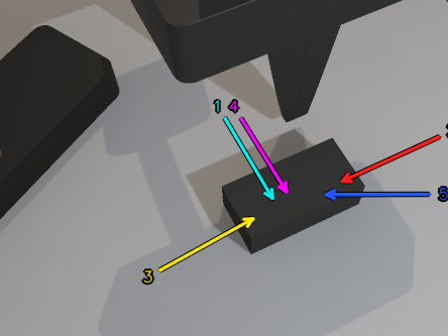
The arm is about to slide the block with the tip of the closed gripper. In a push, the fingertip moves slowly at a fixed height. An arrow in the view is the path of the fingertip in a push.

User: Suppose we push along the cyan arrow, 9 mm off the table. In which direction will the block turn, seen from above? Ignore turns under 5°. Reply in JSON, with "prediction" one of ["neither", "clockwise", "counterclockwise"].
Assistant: {"prediction": "counterclockwise"}
